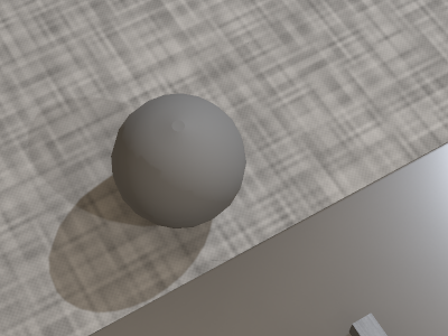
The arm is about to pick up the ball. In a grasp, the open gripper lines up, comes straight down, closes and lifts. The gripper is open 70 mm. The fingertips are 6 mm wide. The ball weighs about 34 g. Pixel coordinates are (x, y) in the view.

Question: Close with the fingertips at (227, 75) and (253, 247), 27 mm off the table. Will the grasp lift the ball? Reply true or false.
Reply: false
